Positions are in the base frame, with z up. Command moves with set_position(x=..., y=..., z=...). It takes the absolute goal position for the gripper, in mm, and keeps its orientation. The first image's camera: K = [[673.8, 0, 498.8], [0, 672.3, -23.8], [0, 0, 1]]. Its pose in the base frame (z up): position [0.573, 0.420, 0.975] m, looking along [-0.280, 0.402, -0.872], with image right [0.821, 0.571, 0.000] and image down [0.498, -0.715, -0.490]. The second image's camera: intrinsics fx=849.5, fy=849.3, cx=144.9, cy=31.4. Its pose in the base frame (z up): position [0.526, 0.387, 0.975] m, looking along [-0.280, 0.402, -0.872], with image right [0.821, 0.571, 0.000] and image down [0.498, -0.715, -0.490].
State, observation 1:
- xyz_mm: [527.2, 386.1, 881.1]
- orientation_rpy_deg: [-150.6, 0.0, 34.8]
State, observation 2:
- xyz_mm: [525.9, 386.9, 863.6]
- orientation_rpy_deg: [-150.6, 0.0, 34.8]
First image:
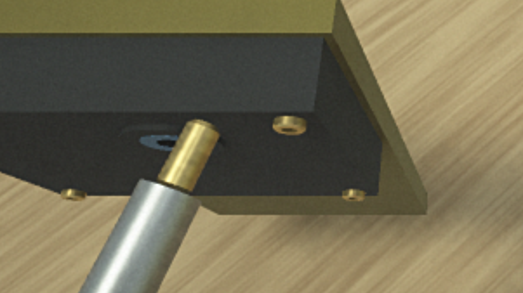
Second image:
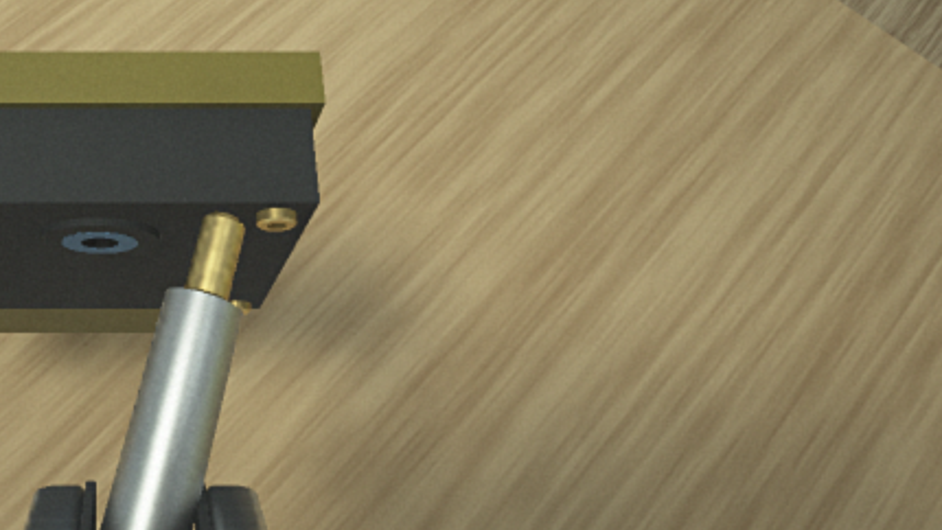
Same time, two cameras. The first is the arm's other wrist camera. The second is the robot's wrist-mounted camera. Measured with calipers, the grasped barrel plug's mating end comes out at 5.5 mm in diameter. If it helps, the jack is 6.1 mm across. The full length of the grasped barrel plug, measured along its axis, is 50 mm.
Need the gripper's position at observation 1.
[527.2, 386.1, 881.1]
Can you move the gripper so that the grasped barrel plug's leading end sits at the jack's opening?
set_position(x=509.3, y=380.2, z=837.3)
